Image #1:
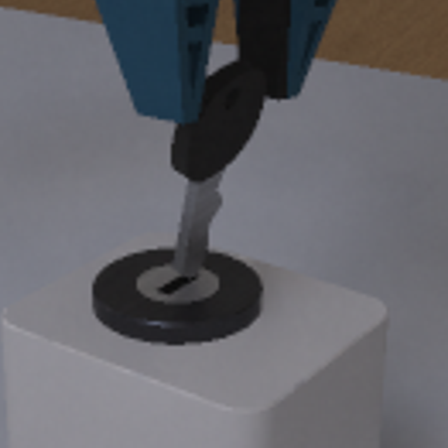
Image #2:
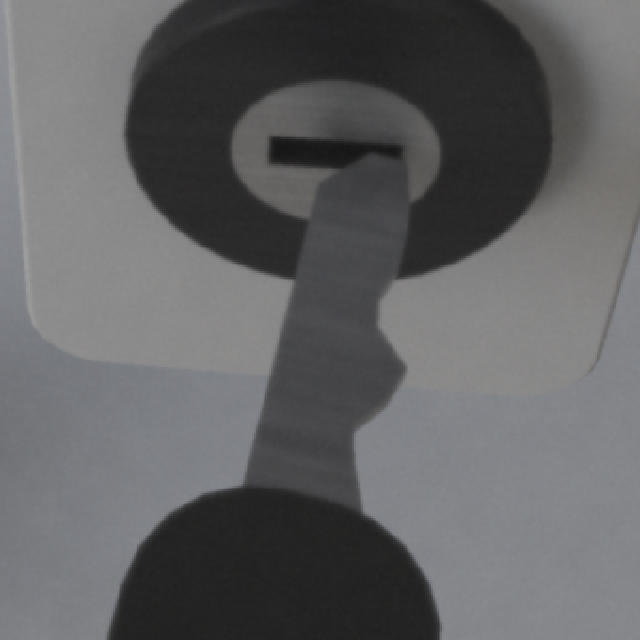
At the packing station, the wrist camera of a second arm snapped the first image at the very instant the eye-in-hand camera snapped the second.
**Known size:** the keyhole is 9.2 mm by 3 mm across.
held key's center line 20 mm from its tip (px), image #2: [323, 436]
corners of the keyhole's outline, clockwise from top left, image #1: [154, 291], [187, 271], [200, 276], [168, 295]
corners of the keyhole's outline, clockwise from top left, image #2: [269, 134], [404, 144], [400, 173], [267, 163]
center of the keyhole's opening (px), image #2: [335, 154]
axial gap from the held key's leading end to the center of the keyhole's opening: 0.7 mm
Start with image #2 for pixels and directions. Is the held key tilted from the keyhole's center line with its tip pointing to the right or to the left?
right
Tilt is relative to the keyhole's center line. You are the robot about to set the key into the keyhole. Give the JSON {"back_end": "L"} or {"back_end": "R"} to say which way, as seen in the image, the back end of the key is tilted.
{"back_end": "L"}
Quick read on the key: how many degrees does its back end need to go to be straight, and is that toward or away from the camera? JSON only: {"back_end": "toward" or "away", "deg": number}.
{"back_end": "toward", "deg": 16}
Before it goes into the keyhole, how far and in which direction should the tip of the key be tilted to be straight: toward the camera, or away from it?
16° away from the camera
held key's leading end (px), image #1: [190, 272]
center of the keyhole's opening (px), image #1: [178, 283]
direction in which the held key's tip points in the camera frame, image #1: [-0.21, 0.72, 0.67]
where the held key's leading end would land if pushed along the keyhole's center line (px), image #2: [387, 157]
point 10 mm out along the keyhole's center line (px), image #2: [330, 265]
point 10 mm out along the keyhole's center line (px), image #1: [178, 231]
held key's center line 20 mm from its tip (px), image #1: [206, 187]
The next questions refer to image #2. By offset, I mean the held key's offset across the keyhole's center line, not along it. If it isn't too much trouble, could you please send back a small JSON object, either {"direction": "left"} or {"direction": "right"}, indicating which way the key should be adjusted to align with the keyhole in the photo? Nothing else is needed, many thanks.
{"direction": "left"}
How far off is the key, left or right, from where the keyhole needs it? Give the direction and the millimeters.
3.6 mm right
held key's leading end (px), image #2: [387, 164]
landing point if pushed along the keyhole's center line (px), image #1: [190, 275]
